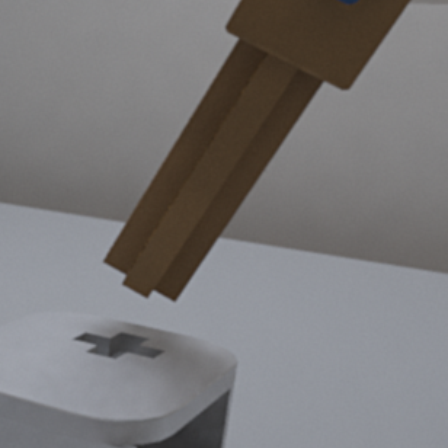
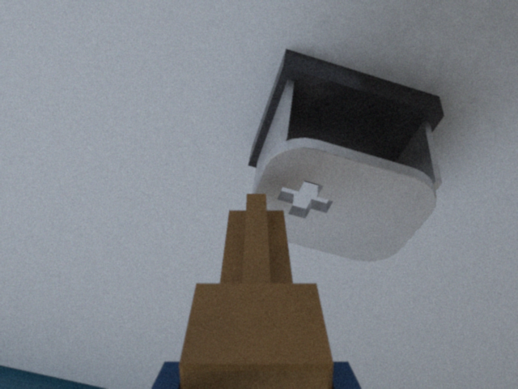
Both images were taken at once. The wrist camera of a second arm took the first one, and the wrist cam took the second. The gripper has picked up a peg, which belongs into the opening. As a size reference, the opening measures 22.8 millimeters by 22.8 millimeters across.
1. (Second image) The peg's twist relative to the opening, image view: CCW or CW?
CCW
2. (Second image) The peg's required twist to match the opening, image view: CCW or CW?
CW
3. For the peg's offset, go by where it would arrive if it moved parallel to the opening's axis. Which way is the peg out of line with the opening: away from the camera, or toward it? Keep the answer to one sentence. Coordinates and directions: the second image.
It is out of line toward the camera.
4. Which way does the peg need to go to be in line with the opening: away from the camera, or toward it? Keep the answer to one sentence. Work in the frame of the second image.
It needs to go away from the camera.
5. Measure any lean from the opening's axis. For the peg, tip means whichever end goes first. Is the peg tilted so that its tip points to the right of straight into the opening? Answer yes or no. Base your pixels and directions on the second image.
no
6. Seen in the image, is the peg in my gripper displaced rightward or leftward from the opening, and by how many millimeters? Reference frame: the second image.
Leftward, 19.5 mm
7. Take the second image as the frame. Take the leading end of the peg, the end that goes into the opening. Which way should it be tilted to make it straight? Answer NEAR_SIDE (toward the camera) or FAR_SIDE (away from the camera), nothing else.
NEAR_SIDE
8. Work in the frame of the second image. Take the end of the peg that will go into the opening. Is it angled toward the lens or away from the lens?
Away from the lens
